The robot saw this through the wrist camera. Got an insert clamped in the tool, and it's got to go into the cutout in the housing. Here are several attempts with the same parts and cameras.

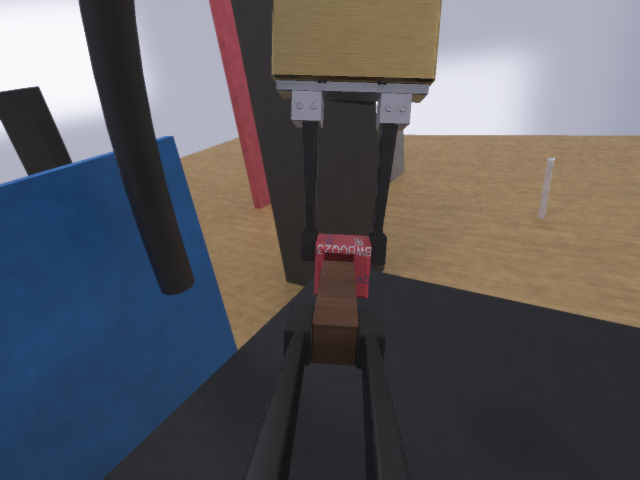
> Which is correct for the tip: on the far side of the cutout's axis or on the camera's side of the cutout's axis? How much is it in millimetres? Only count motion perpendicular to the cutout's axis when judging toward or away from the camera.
0 mm

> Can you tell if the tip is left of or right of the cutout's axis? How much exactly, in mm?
0 mm

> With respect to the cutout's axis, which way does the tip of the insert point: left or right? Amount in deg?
0°

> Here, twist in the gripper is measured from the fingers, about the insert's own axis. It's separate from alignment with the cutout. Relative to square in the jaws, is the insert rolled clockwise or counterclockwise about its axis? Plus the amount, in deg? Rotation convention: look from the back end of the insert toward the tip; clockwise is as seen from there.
0°
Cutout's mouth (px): x=338, y=269

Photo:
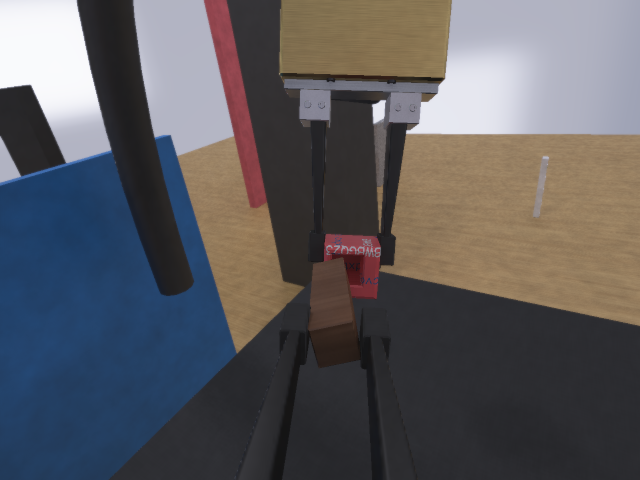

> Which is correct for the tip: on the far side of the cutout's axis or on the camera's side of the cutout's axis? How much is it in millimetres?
Camera's side, 1 mm

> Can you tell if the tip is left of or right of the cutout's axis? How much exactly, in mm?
Left, 9 mm

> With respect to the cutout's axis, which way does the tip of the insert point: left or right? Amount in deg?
Left, 2°

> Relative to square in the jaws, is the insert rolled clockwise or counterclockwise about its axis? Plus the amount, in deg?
Counterclockwise, 16°
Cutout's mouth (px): x=347, y=270

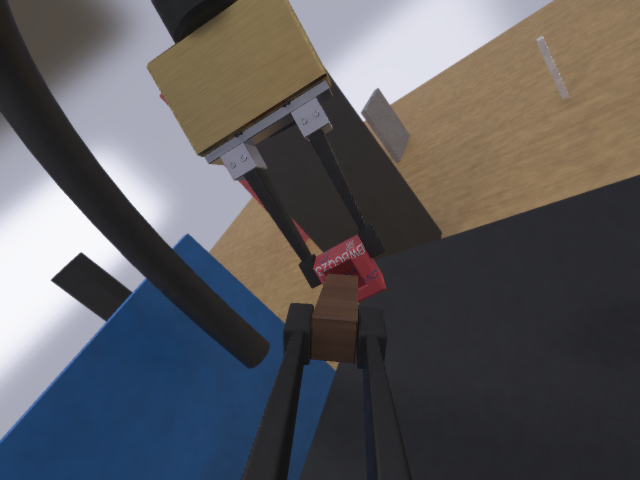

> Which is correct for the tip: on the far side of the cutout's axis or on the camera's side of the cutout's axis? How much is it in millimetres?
Far side, 1 mm

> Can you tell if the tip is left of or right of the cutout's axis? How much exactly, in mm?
Left, 2 mm

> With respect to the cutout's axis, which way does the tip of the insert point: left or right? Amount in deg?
Right, 2°

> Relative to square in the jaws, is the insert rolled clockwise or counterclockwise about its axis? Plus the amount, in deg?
0°
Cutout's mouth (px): x=344, y=279

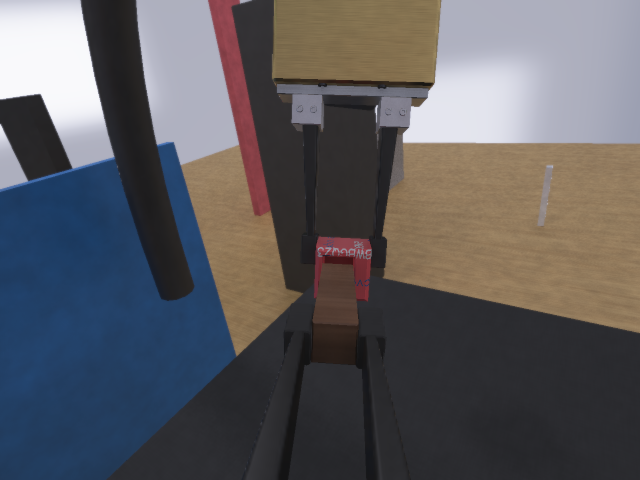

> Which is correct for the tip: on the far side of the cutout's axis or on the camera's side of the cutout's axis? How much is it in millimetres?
0 mm

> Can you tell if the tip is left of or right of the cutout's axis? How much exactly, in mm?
0 mm

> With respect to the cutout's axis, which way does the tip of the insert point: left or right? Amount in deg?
0°

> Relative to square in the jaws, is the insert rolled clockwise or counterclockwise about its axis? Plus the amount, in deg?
0°
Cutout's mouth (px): x=338, y=272

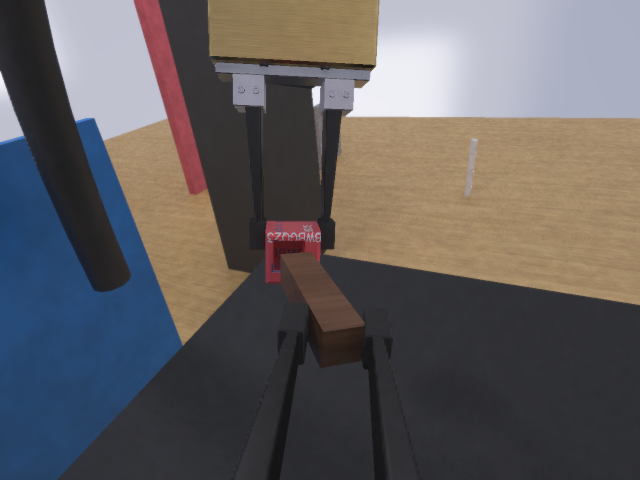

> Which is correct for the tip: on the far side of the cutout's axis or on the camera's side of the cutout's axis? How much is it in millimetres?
Far side, 1 mm

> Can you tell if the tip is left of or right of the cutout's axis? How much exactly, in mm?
Right, 3 mm

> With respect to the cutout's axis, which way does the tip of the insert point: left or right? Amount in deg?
Left, 12°

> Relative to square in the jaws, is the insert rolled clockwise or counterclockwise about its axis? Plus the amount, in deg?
Clockwise, 1°
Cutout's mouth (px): x=289, y=256

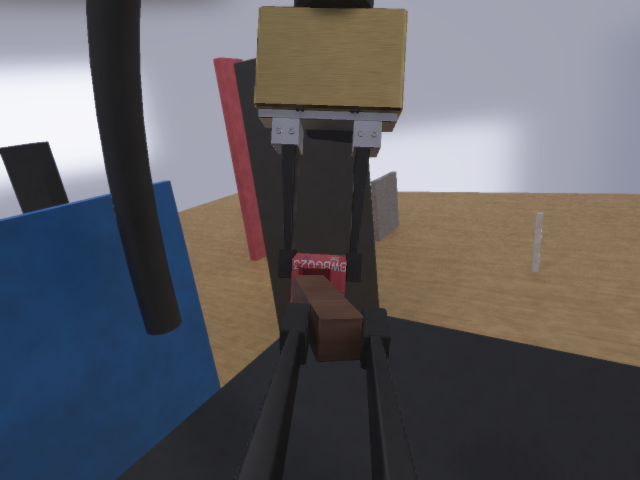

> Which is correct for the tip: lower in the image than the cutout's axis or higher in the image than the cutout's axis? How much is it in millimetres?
0 mm

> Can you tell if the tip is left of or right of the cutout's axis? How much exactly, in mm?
Left, 2 mm

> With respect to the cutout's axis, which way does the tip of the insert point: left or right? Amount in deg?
Left, 15°

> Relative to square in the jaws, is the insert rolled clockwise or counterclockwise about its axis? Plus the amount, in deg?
0°
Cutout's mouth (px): x=313, y=284

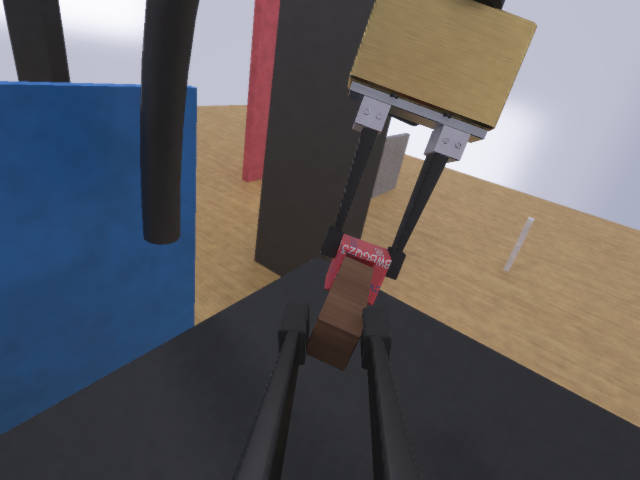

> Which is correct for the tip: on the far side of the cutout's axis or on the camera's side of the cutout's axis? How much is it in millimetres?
Camera's side, 6 mm

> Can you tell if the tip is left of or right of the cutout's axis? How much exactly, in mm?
Left, 1 mm

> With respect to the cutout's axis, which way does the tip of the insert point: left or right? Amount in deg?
Right, 8°

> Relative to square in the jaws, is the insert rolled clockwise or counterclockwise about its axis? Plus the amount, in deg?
Clockwise, 19°
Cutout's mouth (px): x=355, y=272
